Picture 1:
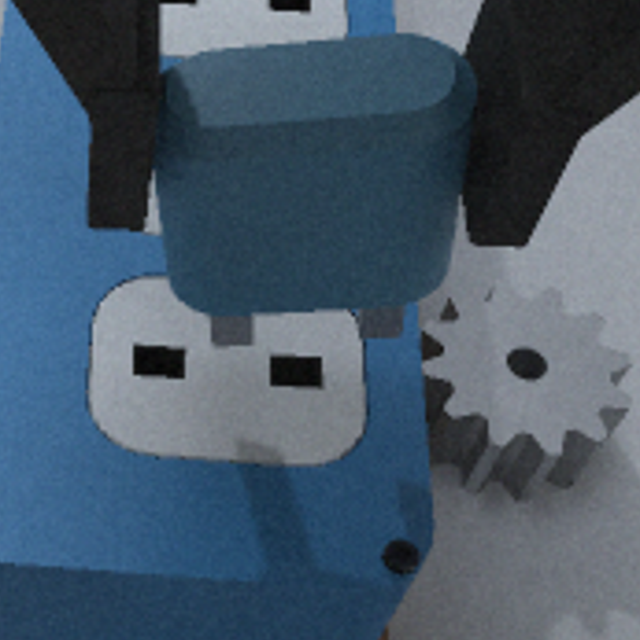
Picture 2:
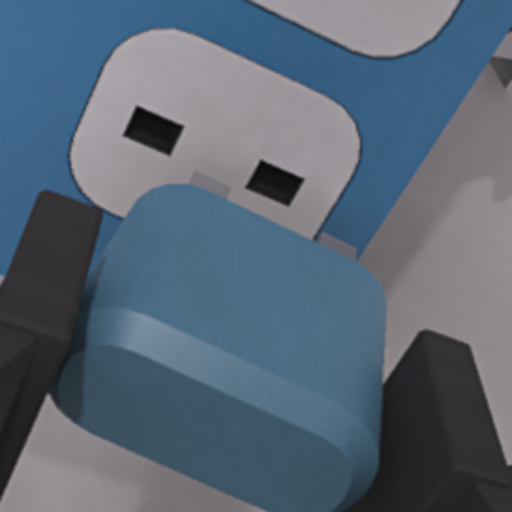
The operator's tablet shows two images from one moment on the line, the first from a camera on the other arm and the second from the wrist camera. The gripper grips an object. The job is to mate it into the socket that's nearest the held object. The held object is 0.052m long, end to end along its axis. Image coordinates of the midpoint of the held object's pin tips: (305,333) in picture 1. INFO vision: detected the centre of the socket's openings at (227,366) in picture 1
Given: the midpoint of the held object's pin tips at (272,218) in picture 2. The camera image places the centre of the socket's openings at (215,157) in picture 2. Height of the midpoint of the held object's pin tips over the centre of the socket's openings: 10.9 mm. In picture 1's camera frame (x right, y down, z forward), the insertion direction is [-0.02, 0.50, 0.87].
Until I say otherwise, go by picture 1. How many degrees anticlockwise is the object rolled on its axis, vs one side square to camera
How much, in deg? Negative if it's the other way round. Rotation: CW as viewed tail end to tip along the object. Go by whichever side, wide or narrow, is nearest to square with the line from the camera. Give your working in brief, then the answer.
Across its tip, its midline runs from (212,338) to (400,328)
Square to the camera, that would run from (212,334) to (400,333)
So it's rolled about 3° anticlockwise
Final answer: 3

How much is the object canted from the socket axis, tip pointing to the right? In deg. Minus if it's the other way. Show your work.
Tip at (305,333)
50 mm back along its center line: (307,91)
If it were straight, that would be at (379,89)
The difference has a component of 68.8 px to the left
At about 8.41 px/mm, that's 68.8 / 8.41 = 8.2 mm
Its tail end leans asin(8.2 / 50) = 9° that way, so its tip points to the right
Final answer: 9

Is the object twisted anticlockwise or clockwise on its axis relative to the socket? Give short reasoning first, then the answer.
Across its tip, its midline runs from (212,338) to (400,328)
Matched to the socket, that would run from (212,336) to (400,331)
So it's rolled about 2° anticlockwise
Final answer: Anticlockwise
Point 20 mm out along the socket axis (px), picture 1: (245,289)
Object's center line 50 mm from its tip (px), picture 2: (209,424)
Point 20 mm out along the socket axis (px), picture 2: (210,221)
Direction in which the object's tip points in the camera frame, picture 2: [0.12, -0.47, 0.87]
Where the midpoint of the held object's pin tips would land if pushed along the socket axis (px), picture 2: (270,184)
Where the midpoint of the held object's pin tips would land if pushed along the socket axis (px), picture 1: (293,373)

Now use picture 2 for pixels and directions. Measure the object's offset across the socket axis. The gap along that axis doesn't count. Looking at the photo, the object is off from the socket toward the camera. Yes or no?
No

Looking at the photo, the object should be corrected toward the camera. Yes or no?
Yes

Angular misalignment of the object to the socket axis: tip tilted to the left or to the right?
Right

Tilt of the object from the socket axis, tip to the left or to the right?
Right

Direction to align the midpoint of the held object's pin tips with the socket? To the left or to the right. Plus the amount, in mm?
Left, 9.3 mm

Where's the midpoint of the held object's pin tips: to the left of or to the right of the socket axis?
Right
